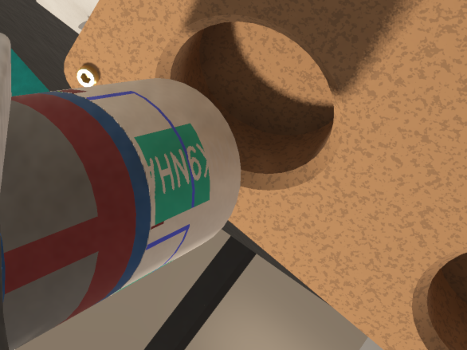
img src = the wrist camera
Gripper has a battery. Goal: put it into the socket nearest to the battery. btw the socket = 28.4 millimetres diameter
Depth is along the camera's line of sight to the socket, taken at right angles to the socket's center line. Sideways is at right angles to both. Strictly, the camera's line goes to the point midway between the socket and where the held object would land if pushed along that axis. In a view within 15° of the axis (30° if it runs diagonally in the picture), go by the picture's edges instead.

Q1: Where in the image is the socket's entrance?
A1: (243, 106)
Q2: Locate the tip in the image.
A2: (161, 163)
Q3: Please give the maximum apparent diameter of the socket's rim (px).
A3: 176 px
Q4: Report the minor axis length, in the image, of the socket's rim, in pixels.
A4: 140 px
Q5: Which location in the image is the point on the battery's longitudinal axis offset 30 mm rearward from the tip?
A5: (34, 205)
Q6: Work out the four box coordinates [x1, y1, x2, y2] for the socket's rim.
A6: [165, 26, 330, 180]
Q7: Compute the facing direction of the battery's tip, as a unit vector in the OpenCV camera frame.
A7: [0.56, -0.03, 0.83]
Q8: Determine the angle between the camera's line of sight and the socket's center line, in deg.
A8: 35°
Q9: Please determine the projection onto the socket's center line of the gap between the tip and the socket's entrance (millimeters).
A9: 17.6 mm
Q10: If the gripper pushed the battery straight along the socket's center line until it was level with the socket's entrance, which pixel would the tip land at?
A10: (206, 109)
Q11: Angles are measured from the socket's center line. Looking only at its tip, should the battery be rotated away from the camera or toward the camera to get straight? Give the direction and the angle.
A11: Toward the camera, 16°
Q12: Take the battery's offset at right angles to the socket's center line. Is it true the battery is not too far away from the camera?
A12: No
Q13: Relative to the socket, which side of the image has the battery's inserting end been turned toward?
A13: Right
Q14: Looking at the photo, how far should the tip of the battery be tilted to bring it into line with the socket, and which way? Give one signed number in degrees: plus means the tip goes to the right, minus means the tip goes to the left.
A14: -16°
